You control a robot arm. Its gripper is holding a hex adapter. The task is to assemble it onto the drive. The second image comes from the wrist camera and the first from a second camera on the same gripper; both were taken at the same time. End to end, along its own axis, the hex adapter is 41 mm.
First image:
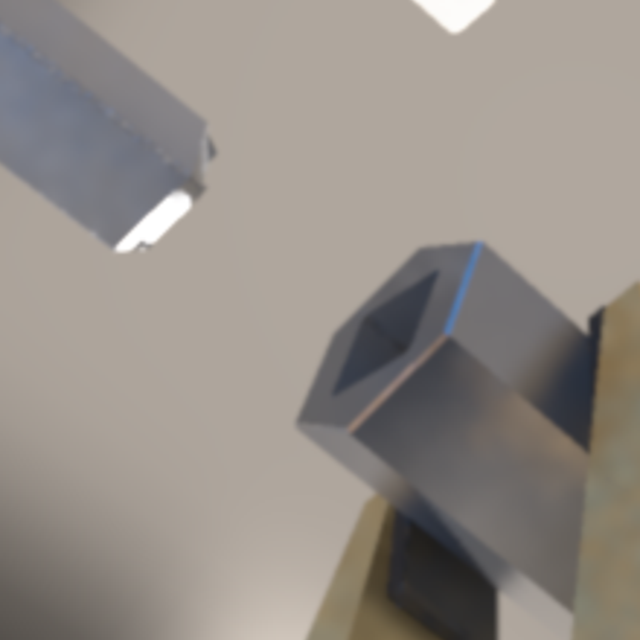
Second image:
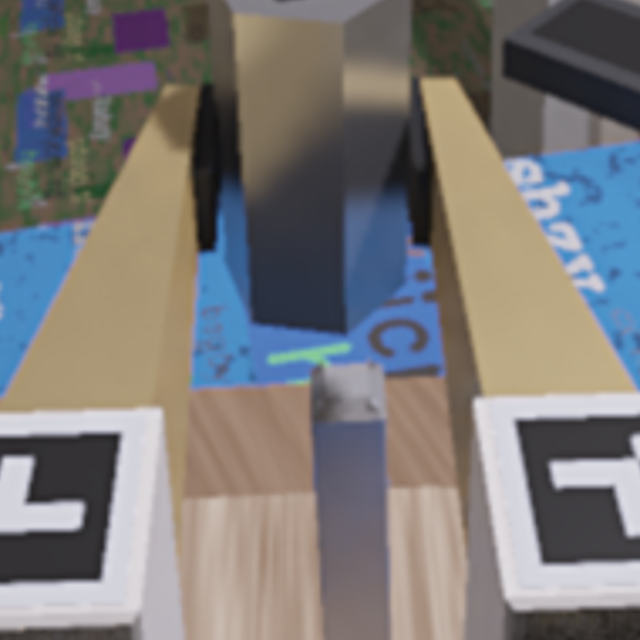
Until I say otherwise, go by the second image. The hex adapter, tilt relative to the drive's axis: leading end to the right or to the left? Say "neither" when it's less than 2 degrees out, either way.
neither

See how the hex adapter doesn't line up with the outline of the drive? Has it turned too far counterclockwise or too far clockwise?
counterclockwise

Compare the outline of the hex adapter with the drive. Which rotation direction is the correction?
Clockwise

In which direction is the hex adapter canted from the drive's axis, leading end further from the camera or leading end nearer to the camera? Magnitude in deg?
Further, 1 degree

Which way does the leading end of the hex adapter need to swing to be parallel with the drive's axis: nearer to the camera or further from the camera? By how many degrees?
Nearer, 1 degree

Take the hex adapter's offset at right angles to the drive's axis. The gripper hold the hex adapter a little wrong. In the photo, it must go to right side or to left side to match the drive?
Right side

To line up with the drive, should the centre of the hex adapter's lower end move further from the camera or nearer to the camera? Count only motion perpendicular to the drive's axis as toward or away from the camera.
Further
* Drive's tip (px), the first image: (180, 201)
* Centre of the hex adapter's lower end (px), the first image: (385, 332)
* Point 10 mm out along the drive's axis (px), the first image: (277, 276)
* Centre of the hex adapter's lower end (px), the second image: (314, 275)
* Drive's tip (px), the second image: (346, 380)
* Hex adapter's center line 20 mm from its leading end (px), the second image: (311, 136)
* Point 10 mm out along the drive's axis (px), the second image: (343, 319)
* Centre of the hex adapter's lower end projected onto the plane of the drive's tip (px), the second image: (321, 395)
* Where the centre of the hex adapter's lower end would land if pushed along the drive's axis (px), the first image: (203, 189)

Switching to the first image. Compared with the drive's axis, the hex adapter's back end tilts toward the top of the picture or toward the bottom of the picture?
Down

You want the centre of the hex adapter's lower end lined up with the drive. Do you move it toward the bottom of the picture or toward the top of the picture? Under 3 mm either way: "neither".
neither

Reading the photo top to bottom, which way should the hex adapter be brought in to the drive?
Toward the bottom
